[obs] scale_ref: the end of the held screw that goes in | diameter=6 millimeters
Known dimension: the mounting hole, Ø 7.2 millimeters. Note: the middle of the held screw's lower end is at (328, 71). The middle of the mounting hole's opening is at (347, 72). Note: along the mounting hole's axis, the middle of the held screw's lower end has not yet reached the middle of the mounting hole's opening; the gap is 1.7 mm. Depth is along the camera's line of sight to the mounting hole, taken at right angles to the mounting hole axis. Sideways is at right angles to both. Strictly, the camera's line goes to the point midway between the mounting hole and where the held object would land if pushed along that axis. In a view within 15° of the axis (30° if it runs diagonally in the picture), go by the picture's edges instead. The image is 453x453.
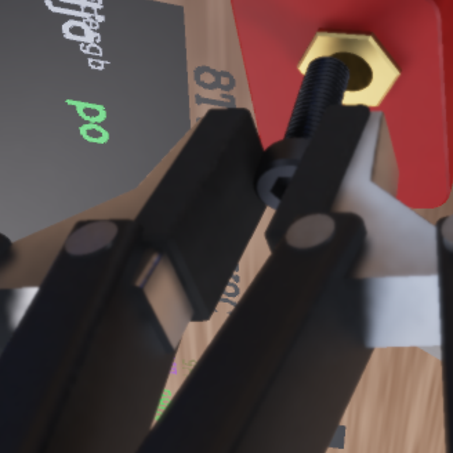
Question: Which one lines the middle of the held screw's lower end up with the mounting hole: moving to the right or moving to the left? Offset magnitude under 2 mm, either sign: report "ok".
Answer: right
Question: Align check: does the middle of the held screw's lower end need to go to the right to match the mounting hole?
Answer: yes
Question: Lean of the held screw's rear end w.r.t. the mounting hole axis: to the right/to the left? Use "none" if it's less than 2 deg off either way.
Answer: right
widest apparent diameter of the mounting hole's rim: 52 px
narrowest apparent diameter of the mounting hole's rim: 38 px
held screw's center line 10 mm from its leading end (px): (315, 116)
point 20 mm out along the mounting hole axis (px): (304, 166)
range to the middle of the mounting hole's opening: 13.6 cm
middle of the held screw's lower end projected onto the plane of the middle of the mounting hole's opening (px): (331, 64)
